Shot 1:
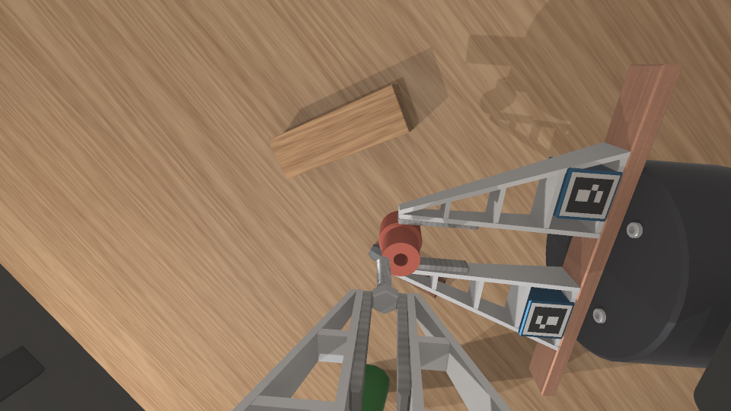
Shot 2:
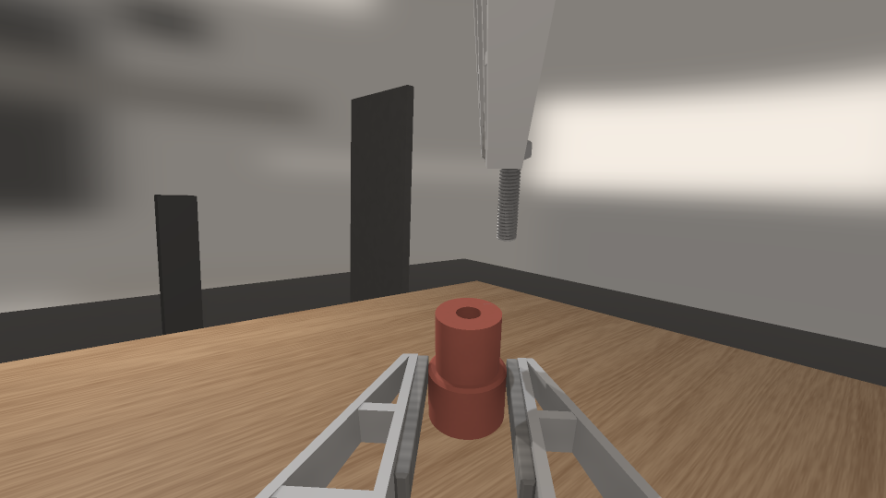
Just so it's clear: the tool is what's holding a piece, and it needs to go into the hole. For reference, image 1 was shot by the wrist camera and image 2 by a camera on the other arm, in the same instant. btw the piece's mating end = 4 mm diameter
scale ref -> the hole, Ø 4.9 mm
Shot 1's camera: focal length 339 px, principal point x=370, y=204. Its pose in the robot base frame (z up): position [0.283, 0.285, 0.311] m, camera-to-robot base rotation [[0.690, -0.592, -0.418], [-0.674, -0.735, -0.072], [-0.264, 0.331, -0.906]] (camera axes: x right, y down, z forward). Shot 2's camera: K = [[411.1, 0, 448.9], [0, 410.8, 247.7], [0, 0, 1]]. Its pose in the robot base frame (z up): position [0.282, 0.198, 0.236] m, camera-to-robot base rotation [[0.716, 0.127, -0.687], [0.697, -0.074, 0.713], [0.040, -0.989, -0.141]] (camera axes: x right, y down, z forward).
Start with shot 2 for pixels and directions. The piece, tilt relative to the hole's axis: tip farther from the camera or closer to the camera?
farther
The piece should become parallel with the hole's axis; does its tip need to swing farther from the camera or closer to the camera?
closer
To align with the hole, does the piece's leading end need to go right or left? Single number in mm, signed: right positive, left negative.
-7
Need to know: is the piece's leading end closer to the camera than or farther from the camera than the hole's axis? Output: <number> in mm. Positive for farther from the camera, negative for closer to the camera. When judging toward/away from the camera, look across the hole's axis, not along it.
6
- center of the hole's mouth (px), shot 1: x=400, y=259
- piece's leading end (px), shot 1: x=383, y=261
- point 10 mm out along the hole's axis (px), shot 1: x=401, y=277
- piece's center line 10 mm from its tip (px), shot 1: x=384, y=282
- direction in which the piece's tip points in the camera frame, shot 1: [0.01, -0.39, 0.92]
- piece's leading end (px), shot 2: x=506, y=237
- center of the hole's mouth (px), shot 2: x=468, y=312
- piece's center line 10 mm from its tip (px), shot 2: x=509, y=187
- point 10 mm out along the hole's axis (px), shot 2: x=469, y=264
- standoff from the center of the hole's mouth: 13 mm
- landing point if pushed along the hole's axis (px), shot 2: x=502, y=299
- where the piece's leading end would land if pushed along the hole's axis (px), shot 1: x=384, y=239
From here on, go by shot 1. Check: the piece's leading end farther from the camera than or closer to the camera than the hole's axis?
closer
